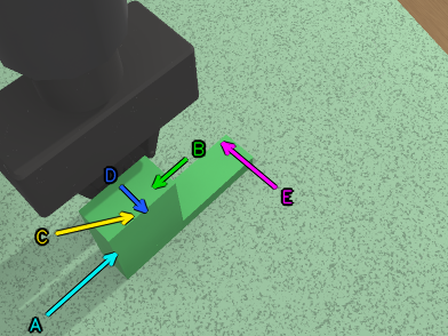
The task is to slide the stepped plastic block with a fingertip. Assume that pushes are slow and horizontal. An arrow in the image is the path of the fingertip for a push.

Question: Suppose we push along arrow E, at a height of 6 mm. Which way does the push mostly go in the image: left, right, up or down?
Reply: left

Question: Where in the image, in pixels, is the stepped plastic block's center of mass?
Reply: (150, 211)

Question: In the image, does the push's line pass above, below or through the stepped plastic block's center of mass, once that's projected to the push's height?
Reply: Above it

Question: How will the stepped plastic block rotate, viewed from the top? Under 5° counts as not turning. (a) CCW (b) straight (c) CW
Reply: a
